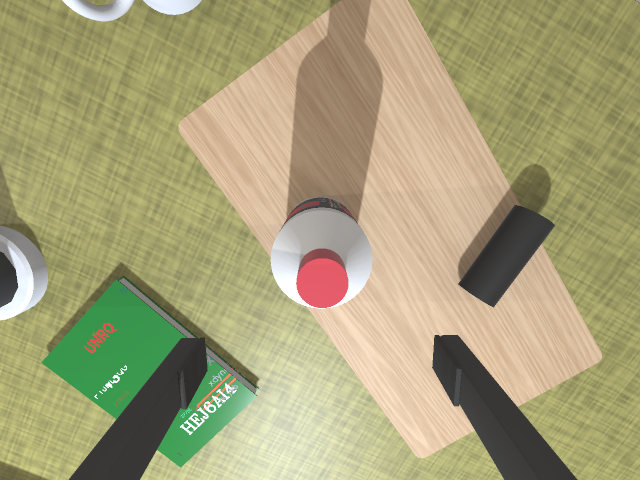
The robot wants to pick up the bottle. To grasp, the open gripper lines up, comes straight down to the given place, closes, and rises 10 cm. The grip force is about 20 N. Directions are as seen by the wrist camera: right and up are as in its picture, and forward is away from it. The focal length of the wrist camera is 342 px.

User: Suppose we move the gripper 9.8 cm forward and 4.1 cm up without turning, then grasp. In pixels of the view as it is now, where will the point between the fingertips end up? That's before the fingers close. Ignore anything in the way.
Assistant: [319, 223]

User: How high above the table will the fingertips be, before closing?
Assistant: 12.9 cm

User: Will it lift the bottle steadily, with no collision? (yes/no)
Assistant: no
